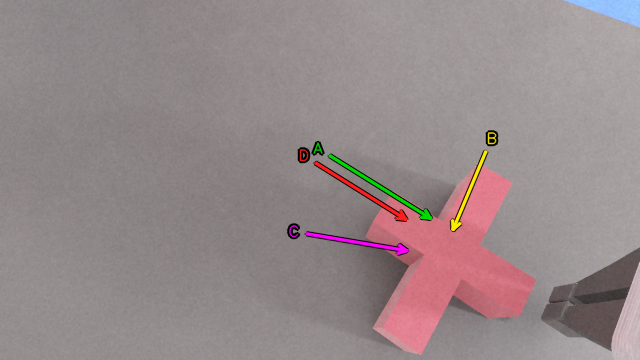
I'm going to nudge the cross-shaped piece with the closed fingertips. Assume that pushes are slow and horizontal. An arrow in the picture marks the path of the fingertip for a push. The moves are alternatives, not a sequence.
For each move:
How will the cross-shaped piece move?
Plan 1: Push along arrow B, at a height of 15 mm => It slides along with almost no turn.
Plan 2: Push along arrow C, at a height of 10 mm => It slides, and turns clockwise by about 10° (seen from above).
